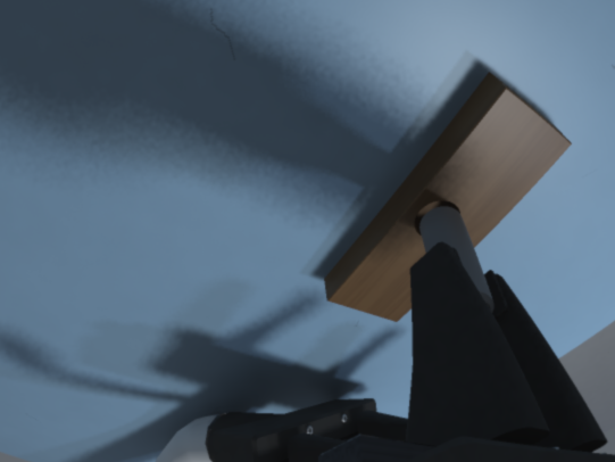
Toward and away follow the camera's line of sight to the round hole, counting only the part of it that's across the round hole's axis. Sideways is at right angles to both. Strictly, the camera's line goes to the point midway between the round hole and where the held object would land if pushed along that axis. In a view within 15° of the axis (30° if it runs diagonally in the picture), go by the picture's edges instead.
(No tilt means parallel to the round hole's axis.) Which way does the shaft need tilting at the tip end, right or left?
Left

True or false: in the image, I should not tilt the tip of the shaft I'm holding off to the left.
False

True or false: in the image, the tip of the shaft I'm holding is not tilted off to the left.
True

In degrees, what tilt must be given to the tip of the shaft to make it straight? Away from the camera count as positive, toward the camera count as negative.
-7.7°
